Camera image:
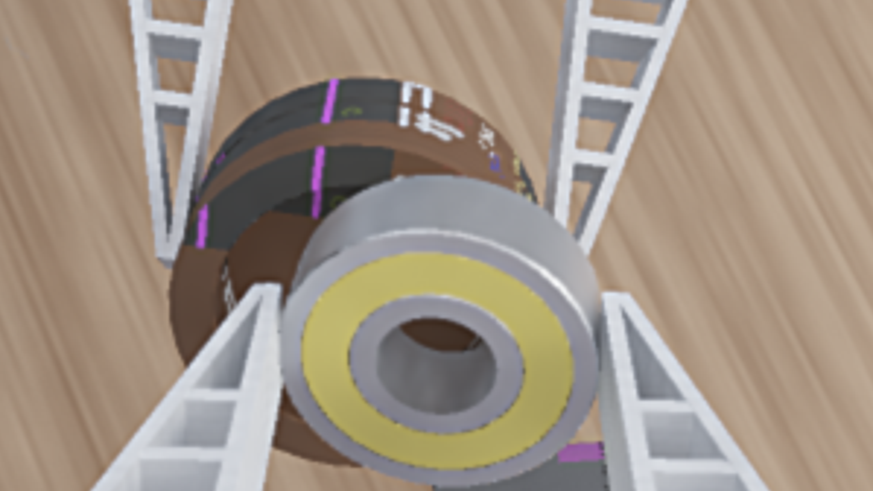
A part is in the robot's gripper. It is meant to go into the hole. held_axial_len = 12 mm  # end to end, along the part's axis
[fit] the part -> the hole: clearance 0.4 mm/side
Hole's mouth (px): (359, 316)
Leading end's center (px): (447, 306)
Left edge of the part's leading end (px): (297, 286)
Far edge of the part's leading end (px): (437, 422)
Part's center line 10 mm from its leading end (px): (438, 355)
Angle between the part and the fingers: 7 degrees
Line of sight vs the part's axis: 37 degrees
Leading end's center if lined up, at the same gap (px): (353, 362)
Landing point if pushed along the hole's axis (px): (448, 262)

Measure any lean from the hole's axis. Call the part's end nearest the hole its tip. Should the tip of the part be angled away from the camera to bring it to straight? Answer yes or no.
yes

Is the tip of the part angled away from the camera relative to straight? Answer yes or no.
no

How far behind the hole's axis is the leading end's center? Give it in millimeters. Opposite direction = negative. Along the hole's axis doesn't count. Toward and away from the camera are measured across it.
-9.6

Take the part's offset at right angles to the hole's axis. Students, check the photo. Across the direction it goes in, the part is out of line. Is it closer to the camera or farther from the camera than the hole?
Closer

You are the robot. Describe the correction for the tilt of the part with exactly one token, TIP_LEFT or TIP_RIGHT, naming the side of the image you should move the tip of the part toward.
TIP_LEFT

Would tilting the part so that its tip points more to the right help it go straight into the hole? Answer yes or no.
no

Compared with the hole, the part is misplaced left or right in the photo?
Right

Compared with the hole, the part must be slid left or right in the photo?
Left
